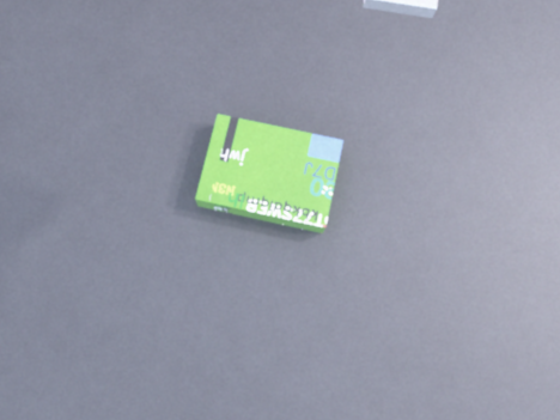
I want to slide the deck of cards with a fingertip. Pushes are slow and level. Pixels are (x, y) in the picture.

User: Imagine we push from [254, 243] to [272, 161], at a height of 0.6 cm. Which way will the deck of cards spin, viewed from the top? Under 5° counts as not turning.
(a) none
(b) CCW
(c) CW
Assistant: a
